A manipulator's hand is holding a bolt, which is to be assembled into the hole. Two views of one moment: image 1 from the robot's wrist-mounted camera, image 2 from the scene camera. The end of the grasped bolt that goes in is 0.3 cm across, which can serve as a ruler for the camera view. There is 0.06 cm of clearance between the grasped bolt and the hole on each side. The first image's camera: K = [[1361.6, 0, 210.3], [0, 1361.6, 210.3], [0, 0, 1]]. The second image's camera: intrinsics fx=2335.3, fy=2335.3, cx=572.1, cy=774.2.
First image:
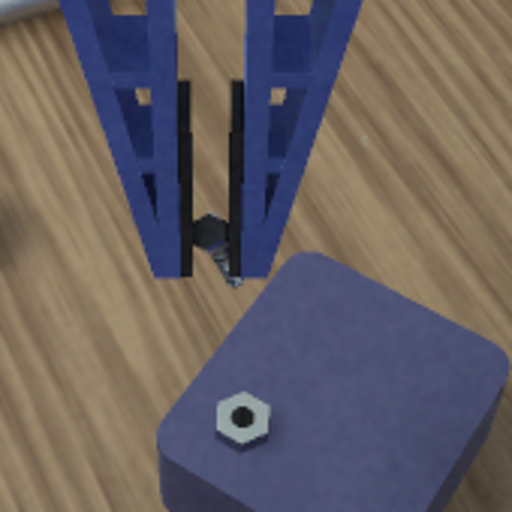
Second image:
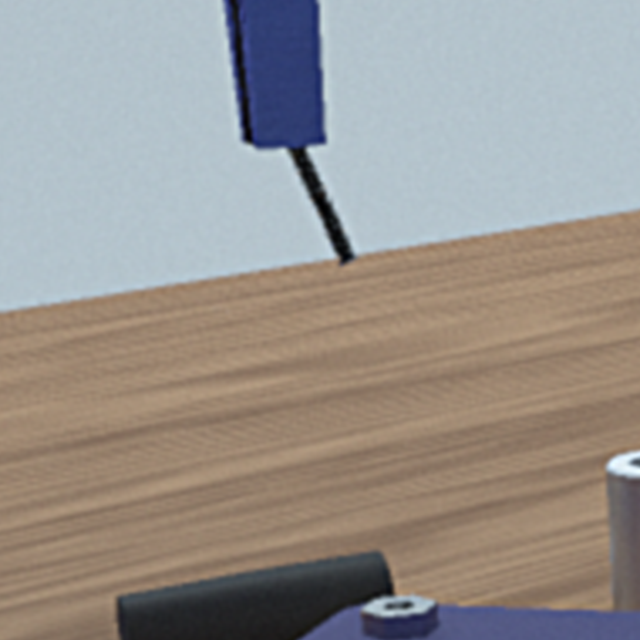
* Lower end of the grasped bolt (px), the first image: (235, 278)
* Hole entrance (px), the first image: (242, 417)
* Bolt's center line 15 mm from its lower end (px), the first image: (218, 247)
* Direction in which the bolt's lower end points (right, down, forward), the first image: [0.17, 0.32, 0.93]
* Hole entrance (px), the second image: (399, 605)
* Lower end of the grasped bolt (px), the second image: (349, 263)
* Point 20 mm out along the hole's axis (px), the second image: (386, 458)
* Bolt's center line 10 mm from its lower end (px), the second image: (315, 189)
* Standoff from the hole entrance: 45.1 mm
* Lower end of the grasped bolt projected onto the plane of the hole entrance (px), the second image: (379, 604)
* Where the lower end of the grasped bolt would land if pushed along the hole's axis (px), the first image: (231, 429)

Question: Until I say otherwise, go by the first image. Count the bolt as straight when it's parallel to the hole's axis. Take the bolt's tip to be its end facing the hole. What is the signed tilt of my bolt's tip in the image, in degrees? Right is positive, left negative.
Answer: 9°

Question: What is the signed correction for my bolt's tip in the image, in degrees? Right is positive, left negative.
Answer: -9°

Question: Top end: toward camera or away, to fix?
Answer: away

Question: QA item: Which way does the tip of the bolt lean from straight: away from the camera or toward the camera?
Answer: The tip leans 19° away from the camera.

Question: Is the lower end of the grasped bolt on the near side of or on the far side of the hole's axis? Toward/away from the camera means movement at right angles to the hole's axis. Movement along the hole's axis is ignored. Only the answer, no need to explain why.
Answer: Near side

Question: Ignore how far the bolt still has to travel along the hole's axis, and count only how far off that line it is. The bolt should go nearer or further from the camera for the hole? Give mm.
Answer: Further, 2.4 mm.

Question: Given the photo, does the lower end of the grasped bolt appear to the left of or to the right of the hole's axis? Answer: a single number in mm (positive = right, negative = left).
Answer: -1.8

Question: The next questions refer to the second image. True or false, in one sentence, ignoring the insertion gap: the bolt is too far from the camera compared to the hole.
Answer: True, it is too far from the camera.
